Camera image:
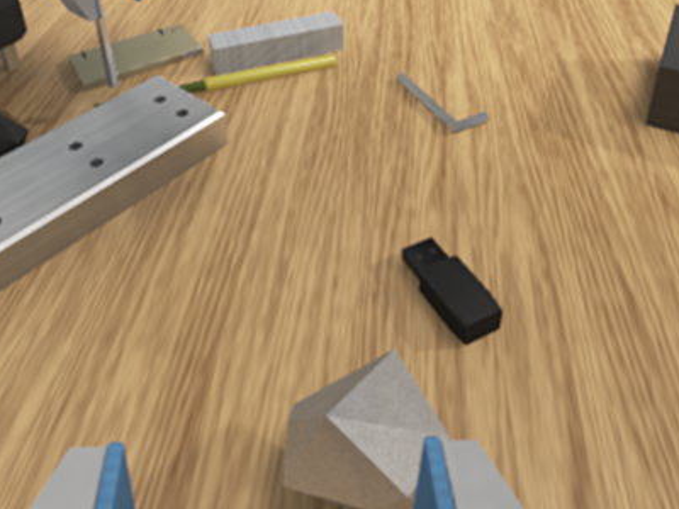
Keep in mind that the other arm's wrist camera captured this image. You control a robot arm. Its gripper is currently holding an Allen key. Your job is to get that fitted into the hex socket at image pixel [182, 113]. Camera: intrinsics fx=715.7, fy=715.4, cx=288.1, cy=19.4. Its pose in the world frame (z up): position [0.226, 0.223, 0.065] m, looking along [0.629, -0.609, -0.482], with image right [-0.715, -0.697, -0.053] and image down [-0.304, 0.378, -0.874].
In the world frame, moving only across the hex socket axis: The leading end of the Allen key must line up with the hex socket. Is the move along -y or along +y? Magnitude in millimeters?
-y, 7.9 mm
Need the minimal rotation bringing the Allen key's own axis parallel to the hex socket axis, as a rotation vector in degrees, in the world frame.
[0, 0, 0]
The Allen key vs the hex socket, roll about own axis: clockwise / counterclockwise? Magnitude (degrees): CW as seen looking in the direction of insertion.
Can't tell exactly from this view: somewhere between 19 degrees clockwise and 38 degrees counterclockwise. A closer look or another angle would help.
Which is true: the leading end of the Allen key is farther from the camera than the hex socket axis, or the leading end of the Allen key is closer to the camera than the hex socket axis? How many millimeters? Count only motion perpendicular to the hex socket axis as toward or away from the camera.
Farther, 28.5 mm
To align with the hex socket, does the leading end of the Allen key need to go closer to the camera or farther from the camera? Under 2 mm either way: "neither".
Closer
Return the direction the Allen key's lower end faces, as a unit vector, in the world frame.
[0.00, 0.00, -1.00]
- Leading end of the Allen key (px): (113, 85)
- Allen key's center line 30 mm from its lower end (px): (101, 25)
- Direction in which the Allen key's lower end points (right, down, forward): [0.05, 0.87, 0.48]
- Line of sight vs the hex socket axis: 55 degrees
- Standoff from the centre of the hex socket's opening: 1.3 mm
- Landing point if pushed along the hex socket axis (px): (113, 88)
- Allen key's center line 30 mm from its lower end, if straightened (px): (101, 25)
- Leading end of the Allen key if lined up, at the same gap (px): (181, 110)
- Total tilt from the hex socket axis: 0 degrees
